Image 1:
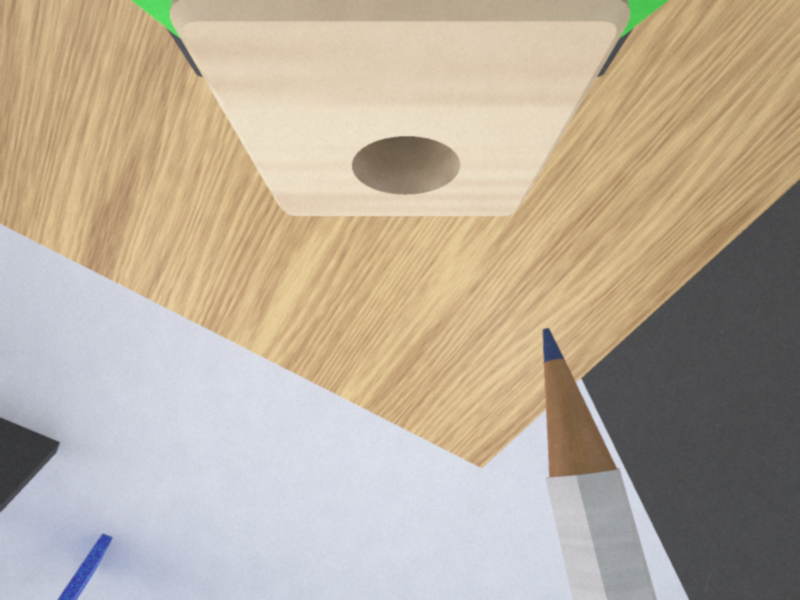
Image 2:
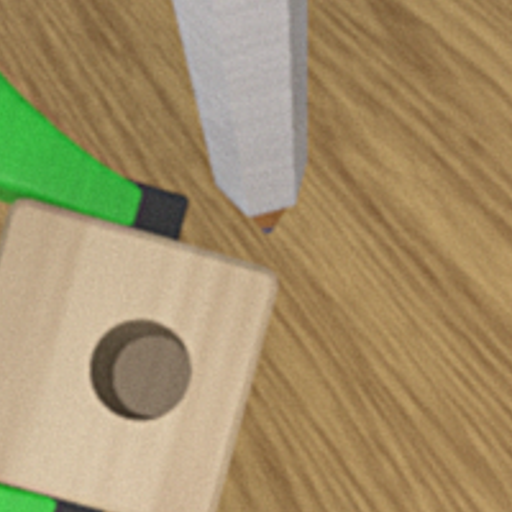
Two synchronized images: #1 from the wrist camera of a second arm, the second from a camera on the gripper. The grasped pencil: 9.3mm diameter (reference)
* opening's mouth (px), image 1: (405, 168)
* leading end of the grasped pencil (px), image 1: (545, 328)
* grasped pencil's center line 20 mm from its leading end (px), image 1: (585, 486)
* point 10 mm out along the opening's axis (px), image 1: (406, 244)
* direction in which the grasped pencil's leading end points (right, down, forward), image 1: [-0.12, -0.92, 0.37]
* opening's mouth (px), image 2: (140, 370)
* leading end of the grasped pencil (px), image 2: (268, 229)
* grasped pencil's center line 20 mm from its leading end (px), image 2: (261, 167)
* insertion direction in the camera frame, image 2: [-0.05, -0.03, 1.00]
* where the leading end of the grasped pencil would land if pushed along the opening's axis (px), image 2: (260, 250)
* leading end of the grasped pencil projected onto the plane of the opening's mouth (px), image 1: (535, 208)
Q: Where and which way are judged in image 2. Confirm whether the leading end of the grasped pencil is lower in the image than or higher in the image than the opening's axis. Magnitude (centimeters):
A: 1.6 cm higher
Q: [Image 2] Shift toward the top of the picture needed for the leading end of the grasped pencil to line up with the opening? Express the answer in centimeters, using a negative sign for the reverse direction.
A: -1.6
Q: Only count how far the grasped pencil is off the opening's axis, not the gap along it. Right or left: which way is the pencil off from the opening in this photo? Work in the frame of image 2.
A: It's off to the right.
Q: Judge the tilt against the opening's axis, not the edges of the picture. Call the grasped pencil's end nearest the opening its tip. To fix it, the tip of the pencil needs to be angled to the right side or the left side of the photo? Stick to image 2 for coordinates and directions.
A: It needs to be angled to the left side.
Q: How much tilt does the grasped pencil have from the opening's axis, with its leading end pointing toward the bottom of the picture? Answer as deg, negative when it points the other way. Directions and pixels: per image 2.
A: 8.6
